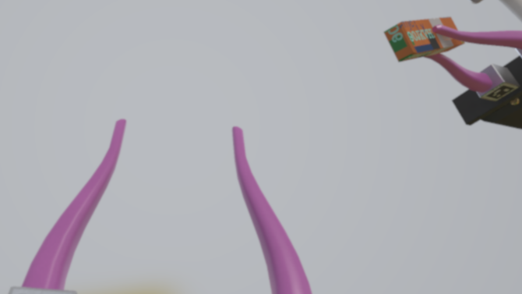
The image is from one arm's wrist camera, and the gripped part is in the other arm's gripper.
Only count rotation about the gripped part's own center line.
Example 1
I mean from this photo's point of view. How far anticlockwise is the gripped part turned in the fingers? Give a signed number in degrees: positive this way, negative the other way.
-14
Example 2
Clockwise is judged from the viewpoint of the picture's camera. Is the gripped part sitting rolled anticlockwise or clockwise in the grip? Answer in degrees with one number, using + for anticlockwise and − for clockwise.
-14
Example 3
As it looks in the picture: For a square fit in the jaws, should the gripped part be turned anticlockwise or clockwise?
Anticlockwise
